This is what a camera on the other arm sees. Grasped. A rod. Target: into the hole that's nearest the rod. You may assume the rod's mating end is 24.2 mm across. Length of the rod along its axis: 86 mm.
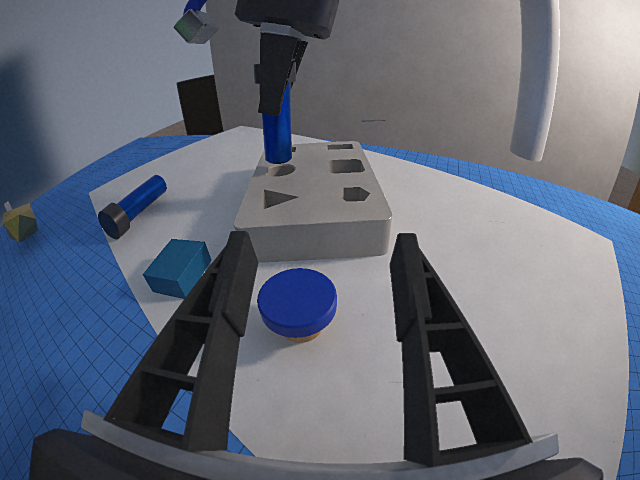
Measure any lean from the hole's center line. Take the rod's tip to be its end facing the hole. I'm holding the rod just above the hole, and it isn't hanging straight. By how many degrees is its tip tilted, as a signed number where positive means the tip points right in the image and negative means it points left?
-3.7°
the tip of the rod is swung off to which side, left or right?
left
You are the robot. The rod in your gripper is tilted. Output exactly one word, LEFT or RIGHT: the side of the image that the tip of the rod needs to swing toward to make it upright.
RIGHT
